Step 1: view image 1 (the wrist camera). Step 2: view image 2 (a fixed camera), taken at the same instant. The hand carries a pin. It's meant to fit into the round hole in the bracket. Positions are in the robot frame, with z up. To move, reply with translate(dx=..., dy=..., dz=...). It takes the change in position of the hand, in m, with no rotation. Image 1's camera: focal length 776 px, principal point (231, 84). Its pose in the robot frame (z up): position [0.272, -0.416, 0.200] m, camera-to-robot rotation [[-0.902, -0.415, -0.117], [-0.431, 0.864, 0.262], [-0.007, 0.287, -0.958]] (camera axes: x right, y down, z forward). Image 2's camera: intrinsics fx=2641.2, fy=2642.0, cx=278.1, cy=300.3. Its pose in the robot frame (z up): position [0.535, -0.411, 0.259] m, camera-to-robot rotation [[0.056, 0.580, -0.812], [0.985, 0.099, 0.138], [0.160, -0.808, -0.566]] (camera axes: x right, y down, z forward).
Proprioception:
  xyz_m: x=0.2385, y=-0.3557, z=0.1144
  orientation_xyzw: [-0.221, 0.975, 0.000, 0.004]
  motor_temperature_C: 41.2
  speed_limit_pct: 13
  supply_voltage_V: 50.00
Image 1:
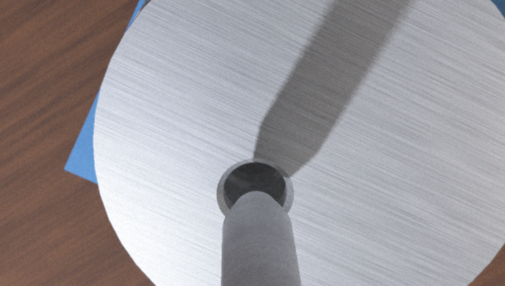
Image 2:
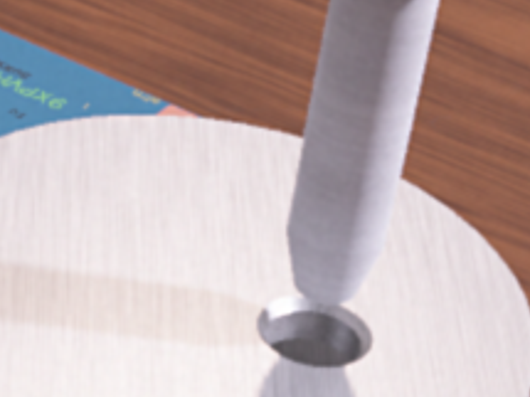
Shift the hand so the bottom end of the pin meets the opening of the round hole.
translate(dx=0.0000, dy=-0.0001, dz=-0.0079)

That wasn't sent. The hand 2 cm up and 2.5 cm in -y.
translate(dx=0.0000, dy=-0.0250, dz=0.0200)
